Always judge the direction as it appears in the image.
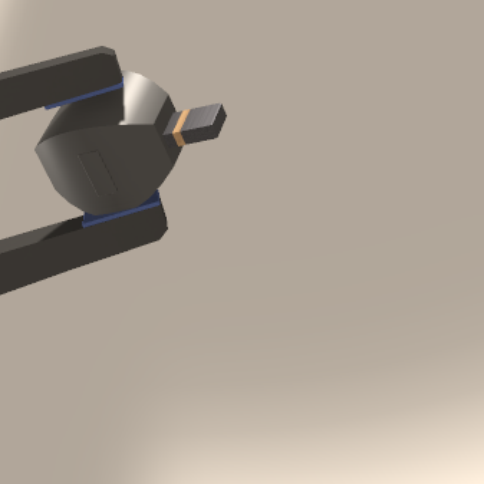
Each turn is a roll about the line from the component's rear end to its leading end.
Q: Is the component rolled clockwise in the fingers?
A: No
